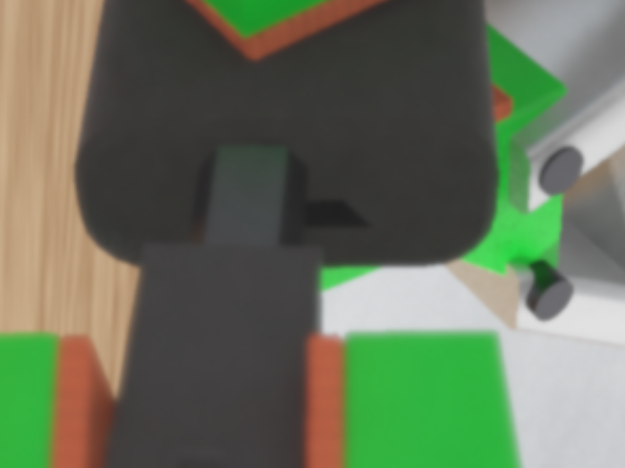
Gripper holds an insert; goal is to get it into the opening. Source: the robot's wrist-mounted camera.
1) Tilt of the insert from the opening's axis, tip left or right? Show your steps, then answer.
Tip at x=253, y=155
20 mm back along its center line: x=226, y=380
If it were straight, that would be at x=239, y=371
The difference has a component of 13.2 px left
At about 17.1 px/mm, that's 13.2 / 17.1 = 0.8 mm
Its tail end leans asin(0.8 / 20) = 2° that way, so its tip points right
Final answer: Right

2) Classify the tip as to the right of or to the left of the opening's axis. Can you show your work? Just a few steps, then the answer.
Tip at x=253, y=155, opening at x=308, y=214
Gap along the axis ≈ 2.1 mm
Pushed straight in, it lands at x=255, y=135
Its miss has a component of 56.7 px left
Scale that way ≈ 14.54 px/mm
Offset = 56.7 / 14.54 = 3.9 mm
Final answer: Left

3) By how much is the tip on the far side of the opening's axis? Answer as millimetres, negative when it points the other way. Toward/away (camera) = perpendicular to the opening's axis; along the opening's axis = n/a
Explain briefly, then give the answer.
Tip at x=253, y=155, opening at x=308, y=214
Gap along the axis ≈ 2.1 mm
Pushed straight in, it lands at x=255, y=135
Its miss has a component of 75.6 px to the near side
Scale that way ≈ 11.84 px/mm
Offset = 75.6 / 11.84 = 6.4 mm
Final answer: -6.4

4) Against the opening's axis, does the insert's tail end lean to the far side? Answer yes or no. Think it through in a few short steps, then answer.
Tip at x=253, y=155
20 mm back along its center line: x=226, y=380
If it were straight, that would be at x=239, y=371
The difference has a component of 9.2 px to the far side
At about 12.09 px/mm, that's 9.2 / 12.09 = 0.8 mm
Its tail end leans asin(0.8 / 20) = 2° that way, so its tip points to the near side
Final answer: Yes

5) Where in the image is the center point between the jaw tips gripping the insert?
x=211, y=380

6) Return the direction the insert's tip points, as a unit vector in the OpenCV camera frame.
[0.06, -0.82, 0.57]

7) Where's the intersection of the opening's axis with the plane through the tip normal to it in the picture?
x=307, y=233

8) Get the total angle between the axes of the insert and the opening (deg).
3

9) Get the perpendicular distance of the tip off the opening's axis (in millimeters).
7.5
